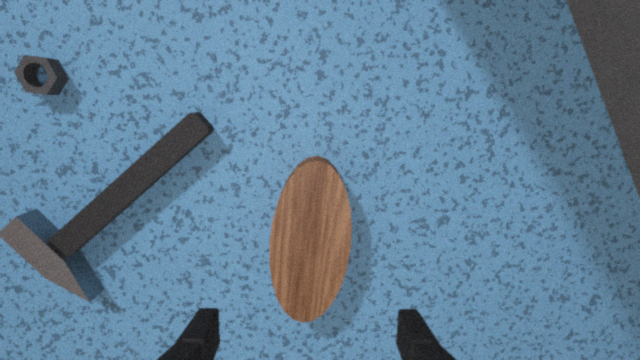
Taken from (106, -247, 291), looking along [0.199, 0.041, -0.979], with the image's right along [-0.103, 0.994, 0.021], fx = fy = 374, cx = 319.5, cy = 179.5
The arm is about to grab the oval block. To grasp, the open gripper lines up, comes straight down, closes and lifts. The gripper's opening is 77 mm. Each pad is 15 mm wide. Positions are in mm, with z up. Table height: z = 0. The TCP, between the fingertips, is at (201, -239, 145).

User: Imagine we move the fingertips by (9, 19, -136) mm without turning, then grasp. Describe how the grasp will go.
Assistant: A finger hits the oval block on the way in.

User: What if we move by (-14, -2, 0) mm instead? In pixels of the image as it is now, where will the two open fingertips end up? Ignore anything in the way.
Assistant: (217, 297) and (397, 298)

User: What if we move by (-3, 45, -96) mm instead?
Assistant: (320, 245) and (431, 246)
